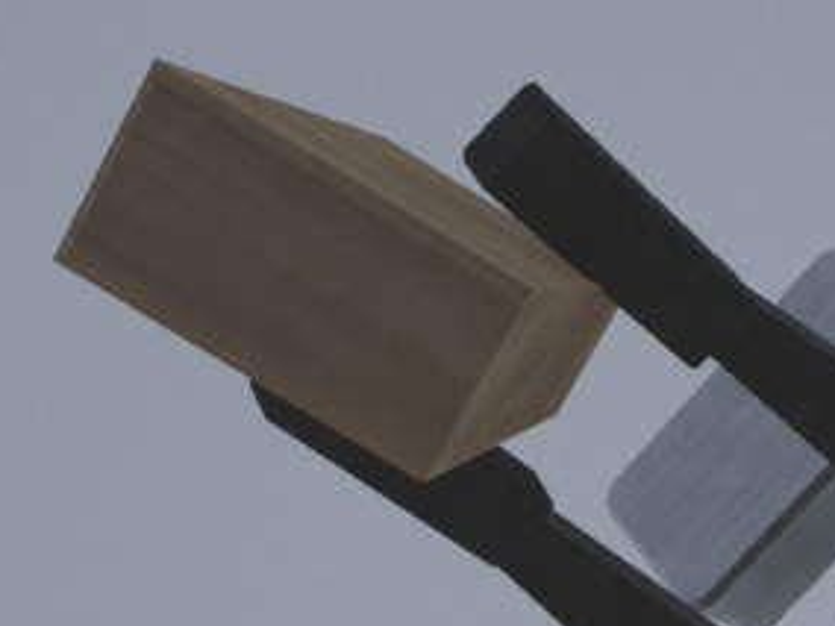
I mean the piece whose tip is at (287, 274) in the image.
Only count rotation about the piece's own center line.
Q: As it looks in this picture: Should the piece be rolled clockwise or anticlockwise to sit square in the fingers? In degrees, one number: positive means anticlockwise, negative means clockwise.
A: -15

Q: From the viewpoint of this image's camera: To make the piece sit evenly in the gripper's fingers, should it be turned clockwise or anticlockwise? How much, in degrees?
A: clockwise, 15°

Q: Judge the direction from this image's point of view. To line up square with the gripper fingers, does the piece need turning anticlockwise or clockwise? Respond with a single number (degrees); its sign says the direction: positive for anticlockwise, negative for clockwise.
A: -15
